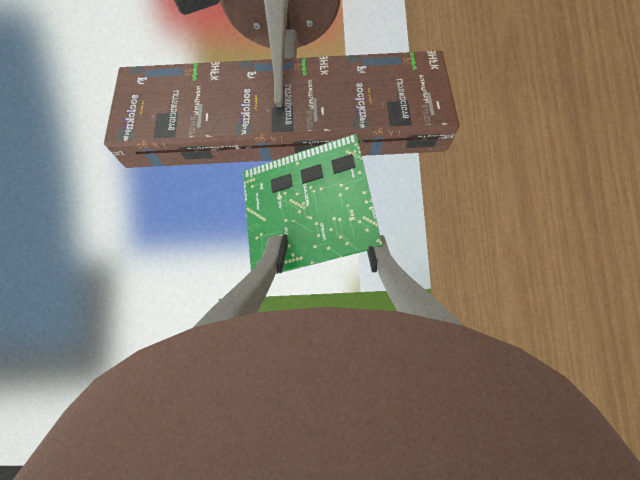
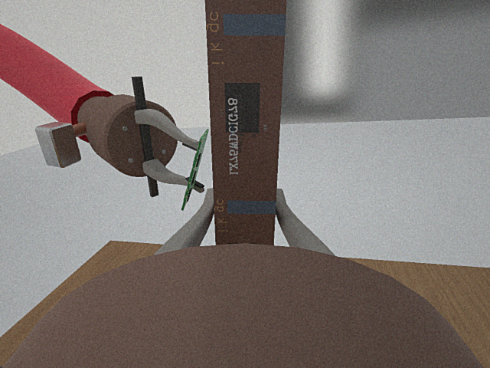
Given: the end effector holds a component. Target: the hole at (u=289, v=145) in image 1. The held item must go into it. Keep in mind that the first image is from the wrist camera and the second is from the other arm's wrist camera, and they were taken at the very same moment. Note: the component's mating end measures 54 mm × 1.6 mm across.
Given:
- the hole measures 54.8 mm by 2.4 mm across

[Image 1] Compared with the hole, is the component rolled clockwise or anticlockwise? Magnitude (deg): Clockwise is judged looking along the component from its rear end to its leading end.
17° anticlockwise
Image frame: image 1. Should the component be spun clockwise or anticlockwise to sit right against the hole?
clockwise
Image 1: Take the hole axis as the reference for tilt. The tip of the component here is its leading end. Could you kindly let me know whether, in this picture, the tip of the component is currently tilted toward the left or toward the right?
The tip is tilted toward the left.
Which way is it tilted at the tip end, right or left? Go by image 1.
left
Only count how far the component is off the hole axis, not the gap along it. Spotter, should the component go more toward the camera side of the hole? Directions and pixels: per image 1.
No
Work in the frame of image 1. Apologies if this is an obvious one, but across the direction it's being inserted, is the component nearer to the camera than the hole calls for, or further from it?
nearer
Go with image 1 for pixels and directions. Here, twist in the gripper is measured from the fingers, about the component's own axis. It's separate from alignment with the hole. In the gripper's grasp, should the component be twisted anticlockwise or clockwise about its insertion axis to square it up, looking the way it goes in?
Clockwise
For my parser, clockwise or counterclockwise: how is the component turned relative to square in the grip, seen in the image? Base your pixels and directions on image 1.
counterclockwise
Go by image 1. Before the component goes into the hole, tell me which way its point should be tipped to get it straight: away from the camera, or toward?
Toward
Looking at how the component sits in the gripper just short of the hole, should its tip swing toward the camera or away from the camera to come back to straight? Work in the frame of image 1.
Its tip should swing 2° toward the camera.
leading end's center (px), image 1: [298, 153]
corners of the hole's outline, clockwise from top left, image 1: [239, 146], [338, 141], [338, 143], [240, 149]
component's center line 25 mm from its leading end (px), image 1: [305, 202]
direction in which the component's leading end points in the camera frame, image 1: [-0.15, -0.90, 0.40]
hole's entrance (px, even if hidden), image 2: [238, 184]
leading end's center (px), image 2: [191, 176]
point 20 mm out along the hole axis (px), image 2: [239, 172]
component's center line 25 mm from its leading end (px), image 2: [195, 166]
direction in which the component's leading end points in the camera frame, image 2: [0.03, 0.30, -0.95]
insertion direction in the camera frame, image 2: [0.00, 0.40, -0.92]
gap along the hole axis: 29 mm
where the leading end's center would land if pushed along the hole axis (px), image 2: [182, 194]
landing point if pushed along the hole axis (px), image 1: [296, 101]
